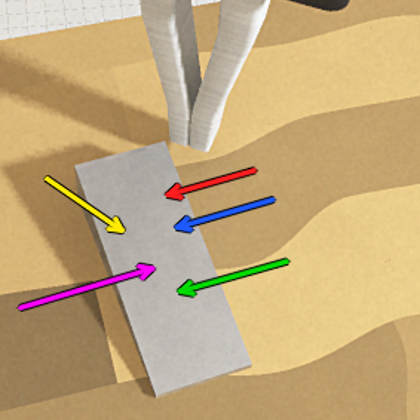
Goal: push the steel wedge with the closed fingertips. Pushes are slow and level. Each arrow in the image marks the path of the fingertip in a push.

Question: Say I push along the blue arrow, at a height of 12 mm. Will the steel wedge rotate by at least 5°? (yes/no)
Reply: no
